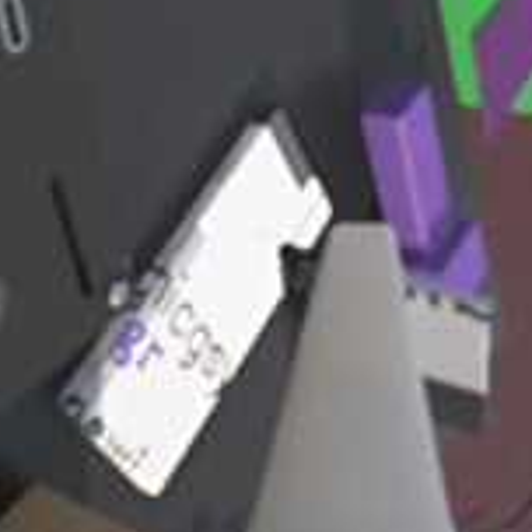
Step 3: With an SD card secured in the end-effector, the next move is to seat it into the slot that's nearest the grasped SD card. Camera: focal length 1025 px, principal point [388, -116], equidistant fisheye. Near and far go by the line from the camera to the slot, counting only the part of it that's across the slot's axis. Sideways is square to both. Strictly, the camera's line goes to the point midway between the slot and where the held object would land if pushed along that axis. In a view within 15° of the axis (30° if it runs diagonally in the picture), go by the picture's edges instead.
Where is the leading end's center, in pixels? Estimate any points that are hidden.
[286, 308]
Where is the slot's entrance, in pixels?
[71, 238]
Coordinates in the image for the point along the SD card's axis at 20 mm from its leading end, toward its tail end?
[409, 348]
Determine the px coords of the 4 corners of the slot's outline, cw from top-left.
[48, 182], [58, 175], [93, 291], [84, 298]
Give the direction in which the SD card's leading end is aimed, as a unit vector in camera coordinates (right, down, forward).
[-0.88, -0.10, 0.47]
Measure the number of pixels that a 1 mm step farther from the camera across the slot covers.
4.0
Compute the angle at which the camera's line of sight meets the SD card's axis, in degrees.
62
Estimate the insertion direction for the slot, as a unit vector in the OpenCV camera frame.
[-0.87, -0.03, 0.49]
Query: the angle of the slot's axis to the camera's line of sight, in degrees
46
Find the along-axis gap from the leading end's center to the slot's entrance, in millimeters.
44.9
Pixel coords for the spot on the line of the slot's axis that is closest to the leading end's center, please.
[286, 308]
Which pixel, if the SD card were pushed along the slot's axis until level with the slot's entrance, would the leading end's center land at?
[72, 239]
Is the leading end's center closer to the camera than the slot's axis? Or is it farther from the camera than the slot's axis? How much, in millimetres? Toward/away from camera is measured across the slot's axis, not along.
0.2 mm farther
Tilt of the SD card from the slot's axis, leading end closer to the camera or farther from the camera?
closer
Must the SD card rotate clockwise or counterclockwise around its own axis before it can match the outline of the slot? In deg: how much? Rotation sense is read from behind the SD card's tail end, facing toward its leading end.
1 degree counterclockwise
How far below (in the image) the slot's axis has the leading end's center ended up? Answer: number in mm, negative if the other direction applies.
0.1
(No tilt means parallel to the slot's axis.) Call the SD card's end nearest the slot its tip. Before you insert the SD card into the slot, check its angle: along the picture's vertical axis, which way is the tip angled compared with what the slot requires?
Up
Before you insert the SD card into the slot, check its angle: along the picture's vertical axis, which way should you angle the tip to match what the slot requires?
Down
